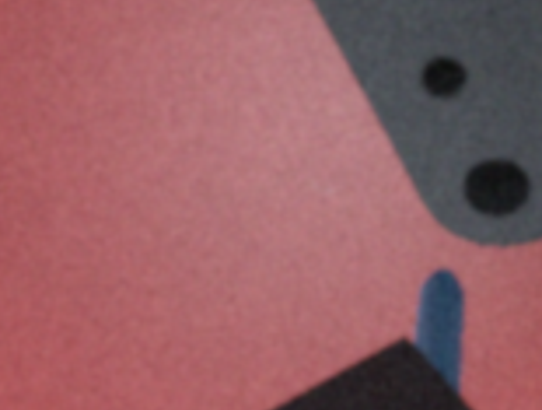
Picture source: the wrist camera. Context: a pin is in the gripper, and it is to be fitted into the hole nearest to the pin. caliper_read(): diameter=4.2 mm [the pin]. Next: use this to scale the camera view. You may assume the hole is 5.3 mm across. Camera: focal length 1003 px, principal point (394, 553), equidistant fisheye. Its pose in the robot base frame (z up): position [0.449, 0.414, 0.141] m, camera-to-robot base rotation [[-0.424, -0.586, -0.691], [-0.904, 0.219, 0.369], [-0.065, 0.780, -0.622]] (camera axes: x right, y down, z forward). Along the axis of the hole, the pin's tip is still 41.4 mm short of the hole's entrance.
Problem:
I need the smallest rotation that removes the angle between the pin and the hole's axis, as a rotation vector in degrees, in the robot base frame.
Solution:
[1, 0, 0]

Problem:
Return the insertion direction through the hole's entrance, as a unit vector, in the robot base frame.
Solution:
[0.00, 0.00, -1.00]

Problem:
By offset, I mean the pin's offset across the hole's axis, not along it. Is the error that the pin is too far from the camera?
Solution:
Yes

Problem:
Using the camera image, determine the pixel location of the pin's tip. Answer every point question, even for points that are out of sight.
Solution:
(443, 278)

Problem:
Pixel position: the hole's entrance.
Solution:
(443, 77)

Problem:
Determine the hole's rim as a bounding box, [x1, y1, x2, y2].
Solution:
[422, 58, 465, 96]

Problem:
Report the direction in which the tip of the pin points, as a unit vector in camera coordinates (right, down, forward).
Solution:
[0.08, -0.78, 0.62]

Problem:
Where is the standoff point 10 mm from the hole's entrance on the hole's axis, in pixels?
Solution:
(441, 112)

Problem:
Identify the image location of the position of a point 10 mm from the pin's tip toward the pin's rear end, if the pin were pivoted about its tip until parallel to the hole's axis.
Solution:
(439, 347)

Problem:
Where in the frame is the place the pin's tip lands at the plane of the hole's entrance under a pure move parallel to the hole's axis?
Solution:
(452, 88)
